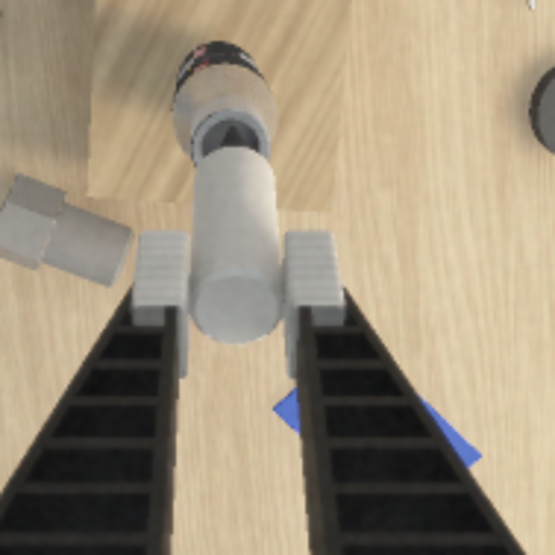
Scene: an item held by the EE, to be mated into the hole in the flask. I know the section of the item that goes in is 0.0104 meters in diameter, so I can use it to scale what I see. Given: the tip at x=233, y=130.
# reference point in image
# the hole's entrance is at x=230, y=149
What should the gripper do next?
Tilt the item's rear end 19° up in the image, pivoting on its tip. Shift the item 4.1 mm down in the image. Then push it straight in.
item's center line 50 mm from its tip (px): x=235, y=269
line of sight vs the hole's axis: 9°
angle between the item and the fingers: 0°
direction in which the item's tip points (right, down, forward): [0.00, -0.54, 0.84]
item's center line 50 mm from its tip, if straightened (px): x=242, y=175
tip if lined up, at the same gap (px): x=230, y=150
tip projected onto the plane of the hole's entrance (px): x=232, y=129
